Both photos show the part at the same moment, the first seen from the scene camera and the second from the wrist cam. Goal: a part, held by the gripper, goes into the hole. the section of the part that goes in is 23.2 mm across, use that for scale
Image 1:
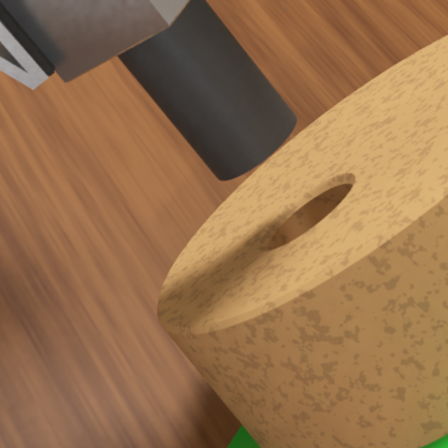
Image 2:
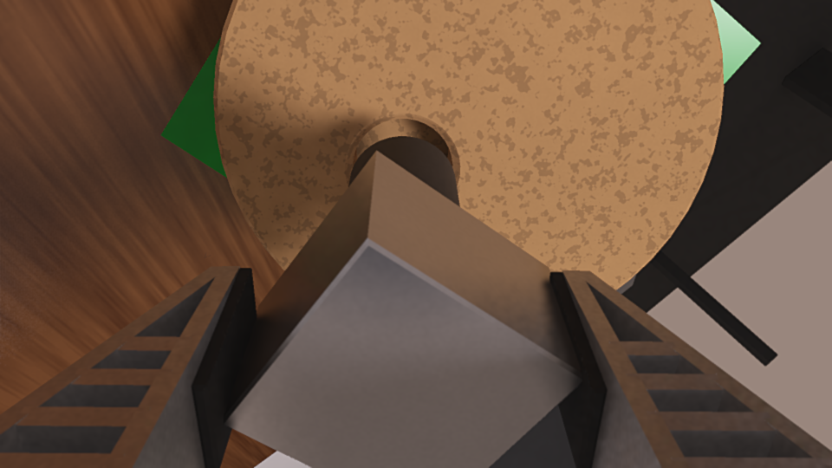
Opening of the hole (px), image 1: (305, 211)
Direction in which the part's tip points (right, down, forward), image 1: [0.61, 0.73, 0.31]
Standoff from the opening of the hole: 18.8 mm
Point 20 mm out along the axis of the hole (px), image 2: (403, 198)
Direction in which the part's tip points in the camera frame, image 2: [-0.01, -0.47, 0.88]
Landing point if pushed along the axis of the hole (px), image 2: (402, 161)
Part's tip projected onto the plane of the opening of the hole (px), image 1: (304, 209)
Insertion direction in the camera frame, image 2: [-0.02, -0.39, 0.92]
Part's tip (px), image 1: (256, 146)
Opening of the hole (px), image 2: (402, 170)
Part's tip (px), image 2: (402, 186)
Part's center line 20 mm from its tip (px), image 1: (203, 81)
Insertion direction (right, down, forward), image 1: [0.61, 0.76, 0.23]
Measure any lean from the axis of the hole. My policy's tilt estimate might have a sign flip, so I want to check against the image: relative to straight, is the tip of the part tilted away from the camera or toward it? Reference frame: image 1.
The tip is tilted away from the camera.
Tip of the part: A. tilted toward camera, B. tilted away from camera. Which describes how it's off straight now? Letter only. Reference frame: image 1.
B
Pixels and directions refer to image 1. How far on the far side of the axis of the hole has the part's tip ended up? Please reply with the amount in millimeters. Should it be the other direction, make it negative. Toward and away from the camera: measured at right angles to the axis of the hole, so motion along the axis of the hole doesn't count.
2.2
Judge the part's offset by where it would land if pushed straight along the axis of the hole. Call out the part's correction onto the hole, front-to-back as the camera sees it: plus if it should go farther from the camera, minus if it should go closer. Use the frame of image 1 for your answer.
-2.2 mm
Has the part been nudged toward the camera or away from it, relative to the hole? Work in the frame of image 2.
Toward it
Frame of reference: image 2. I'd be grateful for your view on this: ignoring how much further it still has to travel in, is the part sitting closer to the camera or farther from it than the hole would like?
closer
